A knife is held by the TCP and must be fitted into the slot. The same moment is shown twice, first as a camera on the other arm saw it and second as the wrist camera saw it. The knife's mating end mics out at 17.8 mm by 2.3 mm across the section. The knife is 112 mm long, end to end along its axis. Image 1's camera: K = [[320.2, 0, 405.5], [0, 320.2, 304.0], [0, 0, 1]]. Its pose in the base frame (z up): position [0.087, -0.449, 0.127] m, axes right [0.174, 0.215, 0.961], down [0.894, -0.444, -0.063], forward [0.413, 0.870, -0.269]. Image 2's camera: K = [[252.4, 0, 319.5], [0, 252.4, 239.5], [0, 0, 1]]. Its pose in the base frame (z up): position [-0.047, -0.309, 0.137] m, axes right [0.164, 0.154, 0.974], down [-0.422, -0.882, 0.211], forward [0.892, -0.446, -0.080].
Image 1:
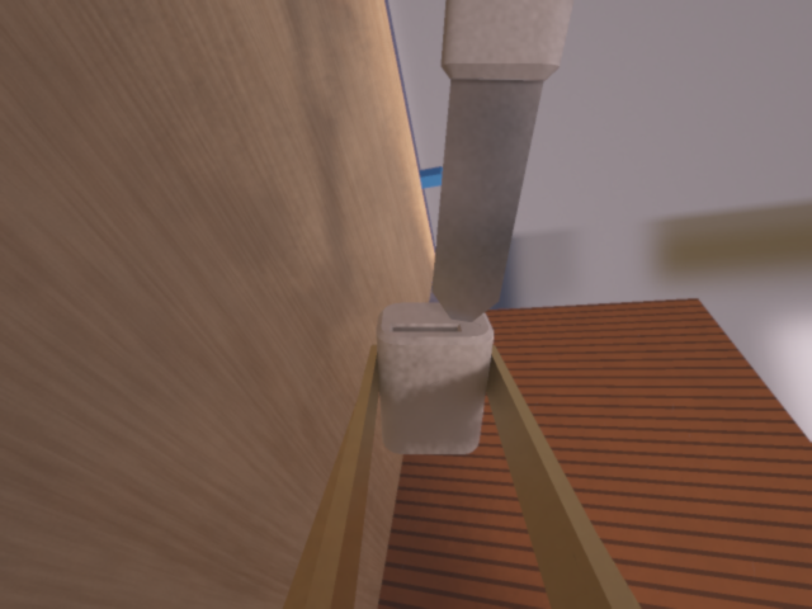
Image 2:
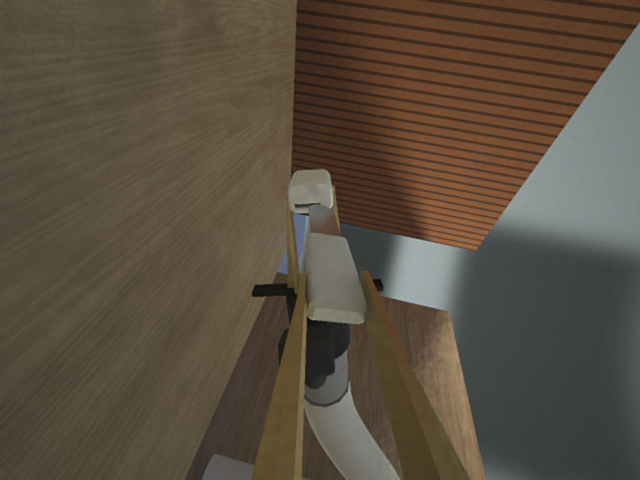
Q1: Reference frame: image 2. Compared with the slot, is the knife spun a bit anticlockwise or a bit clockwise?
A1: clockwise
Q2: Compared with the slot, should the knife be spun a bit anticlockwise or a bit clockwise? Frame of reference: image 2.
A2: anticlockwise
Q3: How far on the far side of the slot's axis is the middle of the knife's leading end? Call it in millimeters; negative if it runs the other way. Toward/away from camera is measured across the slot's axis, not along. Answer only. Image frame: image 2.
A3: -1.5
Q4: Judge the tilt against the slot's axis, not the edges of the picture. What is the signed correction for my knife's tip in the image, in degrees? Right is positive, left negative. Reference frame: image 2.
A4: 3°
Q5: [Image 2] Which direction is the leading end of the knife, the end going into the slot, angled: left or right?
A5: left
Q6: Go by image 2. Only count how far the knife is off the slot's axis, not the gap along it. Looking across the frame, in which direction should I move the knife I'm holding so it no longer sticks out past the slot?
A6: To the left.
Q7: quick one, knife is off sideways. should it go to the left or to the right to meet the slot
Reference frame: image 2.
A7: to the left
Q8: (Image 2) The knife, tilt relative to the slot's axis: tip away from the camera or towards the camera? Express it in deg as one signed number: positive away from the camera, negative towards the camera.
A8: -1
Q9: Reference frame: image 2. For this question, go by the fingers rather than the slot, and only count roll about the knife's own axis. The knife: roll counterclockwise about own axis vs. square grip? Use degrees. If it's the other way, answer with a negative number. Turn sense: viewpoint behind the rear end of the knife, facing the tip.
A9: -11
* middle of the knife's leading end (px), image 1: (461, 319)
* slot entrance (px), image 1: (425, 327)
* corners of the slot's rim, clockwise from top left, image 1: (392, 324), (457, 324), (459, 330), (392, 330)
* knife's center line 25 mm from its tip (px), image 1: (474, 232)
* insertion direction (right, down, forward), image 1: [0.01, 0.89, 0.45]
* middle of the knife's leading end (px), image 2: (320, 205)
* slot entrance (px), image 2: (307, 205)
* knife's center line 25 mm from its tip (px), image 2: (322, 218)
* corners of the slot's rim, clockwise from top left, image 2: (294, 204), (319, 203), (319, 207), (294, 208)
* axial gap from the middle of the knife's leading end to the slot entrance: 2.3 mm
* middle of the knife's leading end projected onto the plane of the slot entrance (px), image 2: (320, 204)
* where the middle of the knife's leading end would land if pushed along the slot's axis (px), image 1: (460, 326)
